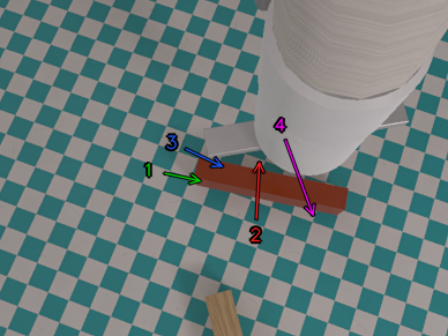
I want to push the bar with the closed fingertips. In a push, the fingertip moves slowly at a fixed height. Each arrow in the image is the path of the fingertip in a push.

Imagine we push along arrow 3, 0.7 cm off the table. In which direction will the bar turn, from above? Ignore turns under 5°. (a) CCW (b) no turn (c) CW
b
